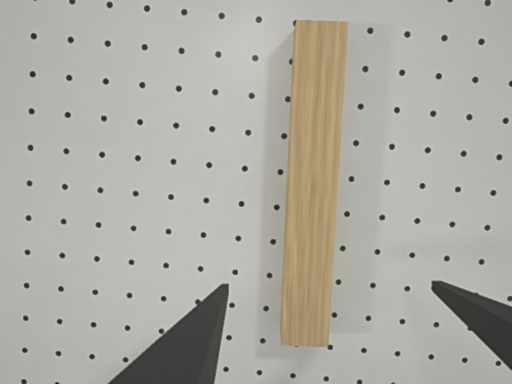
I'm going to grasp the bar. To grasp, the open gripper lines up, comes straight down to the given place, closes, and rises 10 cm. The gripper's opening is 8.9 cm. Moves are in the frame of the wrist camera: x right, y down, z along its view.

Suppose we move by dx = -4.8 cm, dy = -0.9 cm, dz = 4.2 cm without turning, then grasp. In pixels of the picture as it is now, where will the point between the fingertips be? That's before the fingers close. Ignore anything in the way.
(227, 250)

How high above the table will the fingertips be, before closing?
0.5 cm

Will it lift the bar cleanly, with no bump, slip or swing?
No
